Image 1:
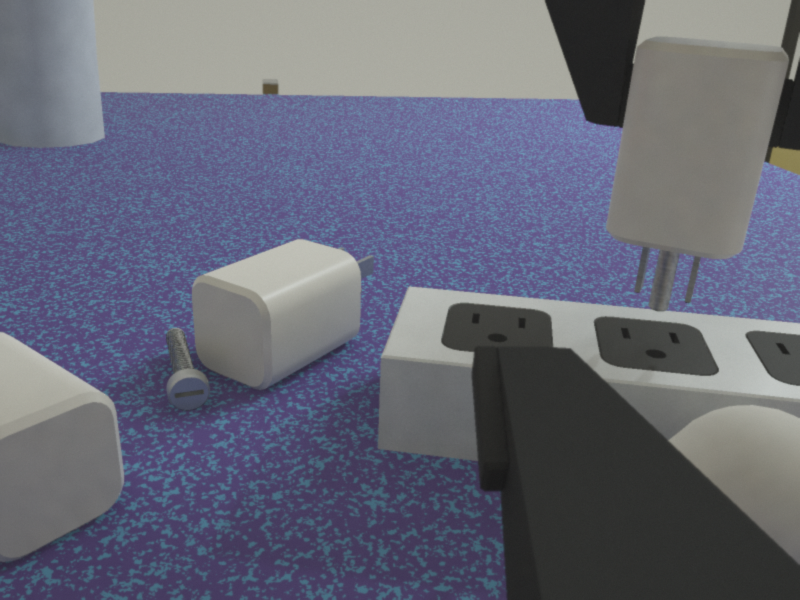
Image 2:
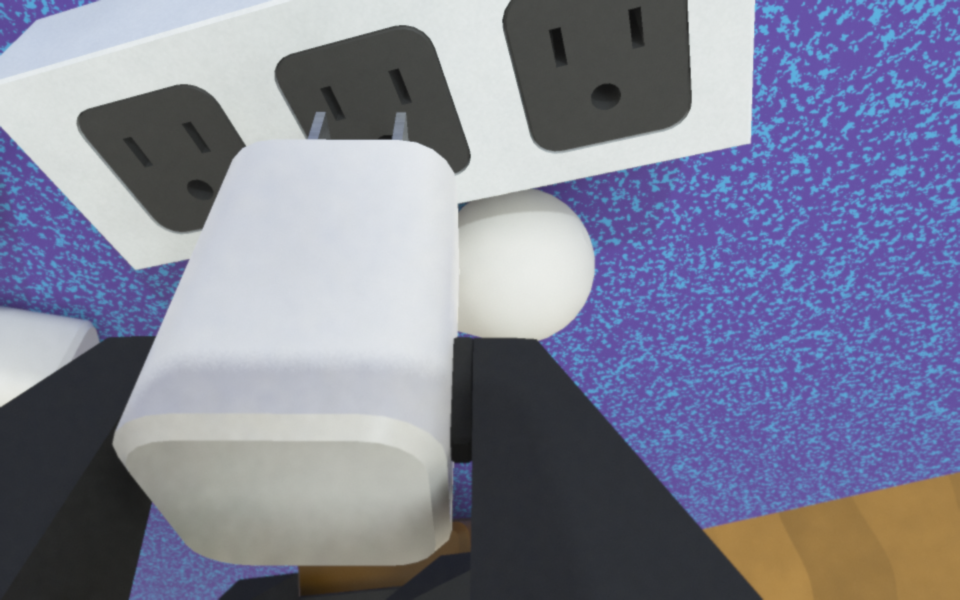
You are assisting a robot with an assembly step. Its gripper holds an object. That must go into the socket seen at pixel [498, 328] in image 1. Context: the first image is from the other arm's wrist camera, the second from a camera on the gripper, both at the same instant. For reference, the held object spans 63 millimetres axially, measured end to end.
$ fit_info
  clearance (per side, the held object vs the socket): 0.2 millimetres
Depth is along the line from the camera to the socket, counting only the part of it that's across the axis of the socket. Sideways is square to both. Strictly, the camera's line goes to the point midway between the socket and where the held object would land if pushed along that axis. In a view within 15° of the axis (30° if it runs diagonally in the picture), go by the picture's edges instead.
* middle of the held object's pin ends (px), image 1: (660, 300)
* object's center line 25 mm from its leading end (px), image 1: (680, 207)
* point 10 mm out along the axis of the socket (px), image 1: (501, 294)
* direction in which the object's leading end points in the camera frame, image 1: [-0.06, 0.92, 0.39]
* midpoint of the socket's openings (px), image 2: (183, 166)
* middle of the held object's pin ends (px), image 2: (367, 154)
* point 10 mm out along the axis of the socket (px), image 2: (165, 199)
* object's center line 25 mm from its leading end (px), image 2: (347, 257)
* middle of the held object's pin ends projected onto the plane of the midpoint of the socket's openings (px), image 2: (376, 115)
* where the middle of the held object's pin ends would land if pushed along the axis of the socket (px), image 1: (652, 342)

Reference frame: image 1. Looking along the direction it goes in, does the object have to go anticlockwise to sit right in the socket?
Yes

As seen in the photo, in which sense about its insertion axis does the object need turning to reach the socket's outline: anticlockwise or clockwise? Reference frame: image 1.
anticlockwise

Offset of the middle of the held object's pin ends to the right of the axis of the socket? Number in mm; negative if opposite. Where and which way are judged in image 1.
+40

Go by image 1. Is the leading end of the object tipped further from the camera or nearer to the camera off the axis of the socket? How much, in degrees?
1 deg nearer

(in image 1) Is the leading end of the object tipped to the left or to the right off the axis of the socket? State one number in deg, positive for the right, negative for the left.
-1

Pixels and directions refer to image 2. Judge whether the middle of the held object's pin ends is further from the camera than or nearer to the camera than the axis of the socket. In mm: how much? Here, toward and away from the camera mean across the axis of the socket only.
29 mm nearer

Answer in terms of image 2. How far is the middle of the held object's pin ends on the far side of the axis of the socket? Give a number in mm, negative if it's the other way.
-29

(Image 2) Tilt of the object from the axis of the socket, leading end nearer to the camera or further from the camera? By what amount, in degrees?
1 deg further
